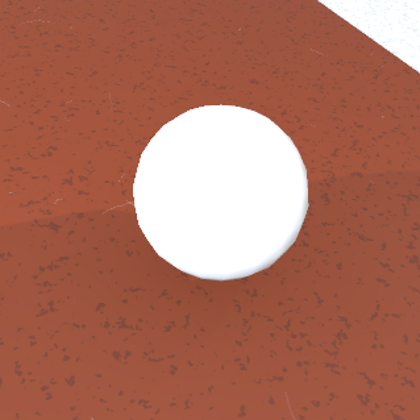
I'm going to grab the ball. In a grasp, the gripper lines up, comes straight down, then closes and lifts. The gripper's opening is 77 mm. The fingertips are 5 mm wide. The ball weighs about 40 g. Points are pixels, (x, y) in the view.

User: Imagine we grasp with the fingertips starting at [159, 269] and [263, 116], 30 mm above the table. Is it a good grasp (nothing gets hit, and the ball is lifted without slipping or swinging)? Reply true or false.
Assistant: true
